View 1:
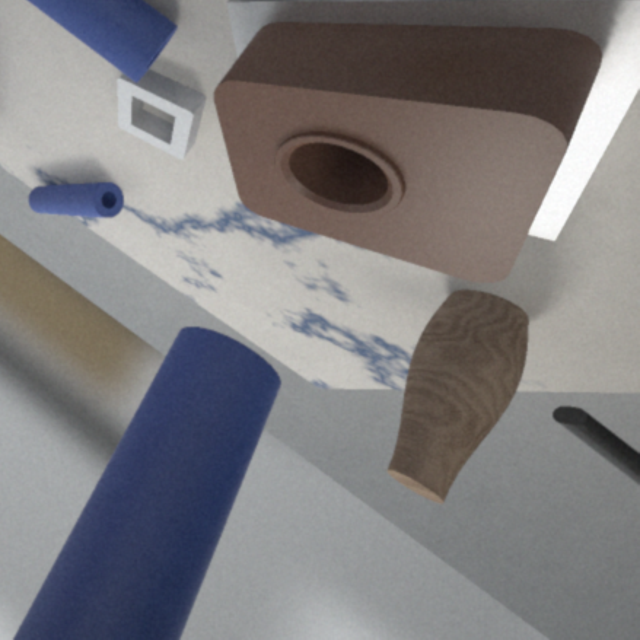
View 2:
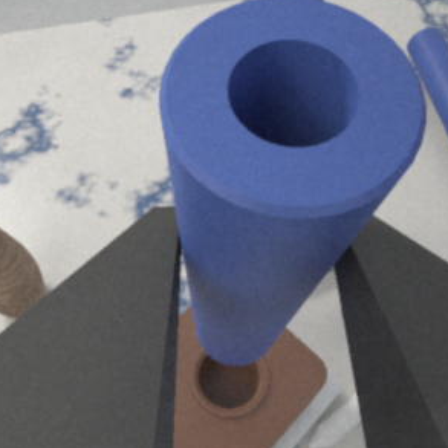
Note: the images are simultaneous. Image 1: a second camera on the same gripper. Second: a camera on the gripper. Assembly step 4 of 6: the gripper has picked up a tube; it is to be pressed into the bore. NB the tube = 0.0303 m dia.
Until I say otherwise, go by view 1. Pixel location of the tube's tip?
[226, 359]
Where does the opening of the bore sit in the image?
[332, 179]
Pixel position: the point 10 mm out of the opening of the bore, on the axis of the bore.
[319, 201]
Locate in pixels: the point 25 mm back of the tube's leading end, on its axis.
[189, 438]
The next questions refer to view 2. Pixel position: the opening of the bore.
[229, 375]
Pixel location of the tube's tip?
[235, 323]
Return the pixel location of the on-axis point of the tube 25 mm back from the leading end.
[239, 309]
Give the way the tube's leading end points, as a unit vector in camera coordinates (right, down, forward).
[0.00, 0.39, 0.92]
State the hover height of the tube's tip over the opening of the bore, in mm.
71.8
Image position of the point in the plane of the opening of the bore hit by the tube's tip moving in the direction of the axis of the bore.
[229, 375]
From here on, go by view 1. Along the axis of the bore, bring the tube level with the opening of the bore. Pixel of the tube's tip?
[332, 178]
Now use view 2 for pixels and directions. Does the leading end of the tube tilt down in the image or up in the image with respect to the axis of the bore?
Up
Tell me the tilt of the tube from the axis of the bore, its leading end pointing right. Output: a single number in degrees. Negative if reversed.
0.0
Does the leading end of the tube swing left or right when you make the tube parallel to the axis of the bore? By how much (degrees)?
0.0°
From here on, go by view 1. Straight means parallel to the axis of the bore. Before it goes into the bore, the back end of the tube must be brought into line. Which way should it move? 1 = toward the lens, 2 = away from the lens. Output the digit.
2
